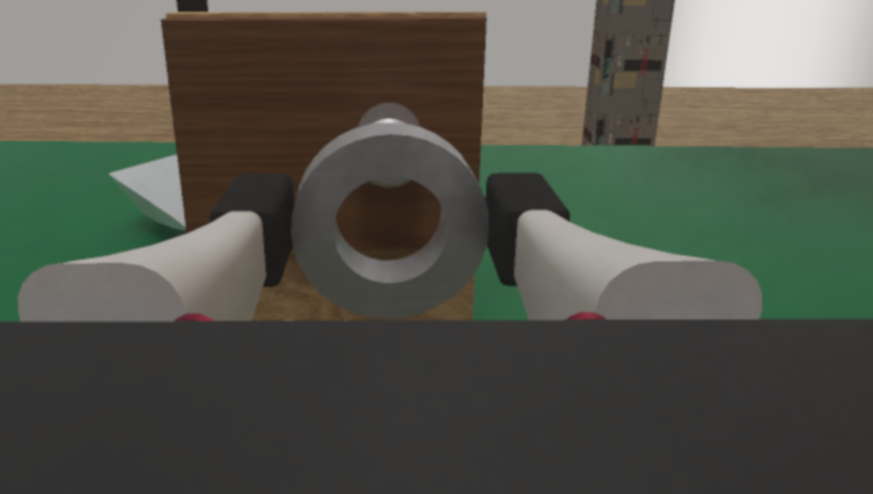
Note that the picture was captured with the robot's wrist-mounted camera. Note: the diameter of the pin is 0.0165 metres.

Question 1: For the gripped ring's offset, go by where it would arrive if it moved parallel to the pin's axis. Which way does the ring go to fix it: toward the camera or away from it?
Toward the camera, 2 mm.

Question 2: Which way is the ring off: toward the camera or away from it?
Away from the camera, 2 mm.

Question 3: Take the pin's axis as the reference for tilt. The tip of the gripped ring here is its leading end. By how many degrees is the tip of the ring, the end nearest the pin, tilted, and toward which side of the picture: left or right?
2.8° to the left

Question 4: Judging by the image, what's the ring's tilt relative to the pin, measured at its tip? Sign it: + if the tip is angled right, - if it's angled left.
-2.8°
